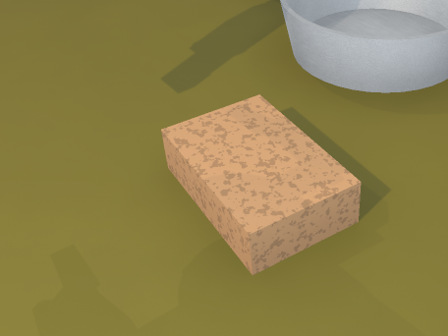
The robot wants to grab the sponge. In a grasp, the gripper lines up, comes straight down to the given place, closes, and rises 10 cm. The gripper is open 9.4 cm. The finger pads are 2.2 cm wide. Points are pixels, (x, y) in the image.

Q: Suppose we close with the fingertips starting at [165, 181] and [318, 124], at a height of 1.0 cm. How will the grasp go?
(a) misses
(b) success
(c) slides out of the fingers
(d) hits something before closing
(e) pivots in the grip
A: b
